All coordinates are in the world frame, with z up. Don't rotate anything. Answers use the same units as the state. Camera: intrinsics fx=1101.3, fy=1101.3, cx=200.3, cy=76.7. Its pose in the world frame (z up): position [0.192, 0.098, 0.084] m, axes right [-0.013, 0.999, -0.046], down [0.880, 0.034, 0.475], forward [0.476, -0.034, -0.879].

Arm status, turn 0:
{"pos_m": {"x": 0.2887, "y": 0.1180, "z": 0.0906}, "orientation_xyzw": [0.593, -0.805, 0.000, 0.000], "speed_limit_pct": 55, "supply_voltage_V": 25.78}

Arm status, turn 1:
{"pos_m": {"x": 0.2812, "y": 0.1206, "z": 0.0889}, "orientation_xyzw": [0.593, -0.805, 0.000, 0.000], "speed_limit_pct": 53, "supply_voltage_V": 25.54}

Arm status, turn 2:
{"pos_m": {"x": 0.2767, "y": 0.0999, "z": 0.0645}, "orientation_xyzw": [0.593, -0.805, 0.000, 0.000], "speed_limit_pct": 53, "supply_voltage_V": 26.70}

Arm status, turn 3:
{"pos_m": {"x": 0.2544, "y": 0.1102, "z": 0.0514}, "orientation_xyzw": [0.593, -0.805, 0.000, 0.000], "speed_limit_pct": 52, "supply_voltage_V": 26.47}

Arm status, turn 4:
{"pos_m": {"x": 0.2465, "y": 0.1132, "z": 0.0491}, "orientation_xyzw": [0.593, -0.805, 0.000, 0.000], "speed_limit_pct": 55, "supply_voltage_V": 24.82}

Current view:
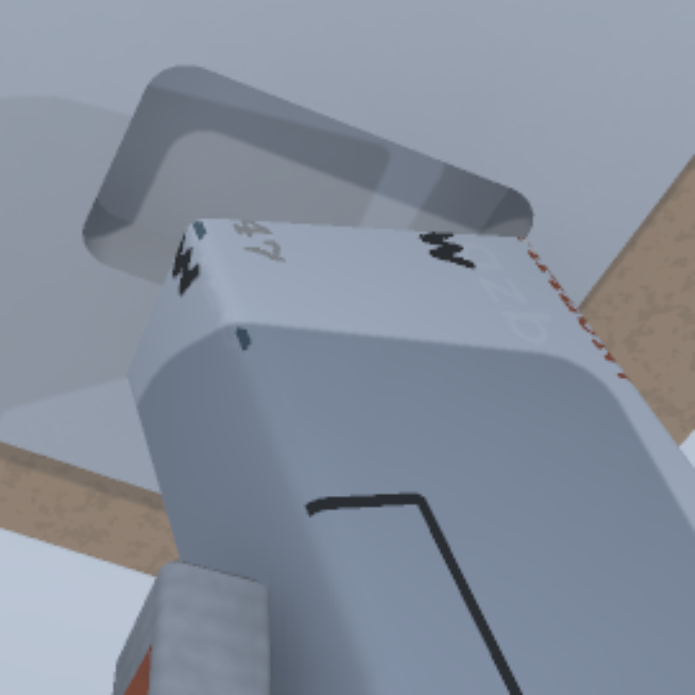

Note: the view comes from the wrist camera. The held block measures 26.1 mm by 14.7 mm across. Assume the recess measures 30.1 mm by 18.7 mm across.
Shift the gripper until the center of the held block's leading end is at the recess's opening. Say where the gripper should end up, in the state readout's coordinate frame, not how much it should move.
{"x": 0.2455, "y": 0.1116, "z": 0.0416}
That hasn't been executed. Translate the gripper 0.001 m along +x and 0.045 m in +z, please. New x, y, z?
{"x": 0.2475, "y": 0.1132, "z": 0.0941}
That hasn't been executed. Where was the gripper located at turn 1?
{"x": 0.2812, "y": 0.1206, "z": 0.0889}
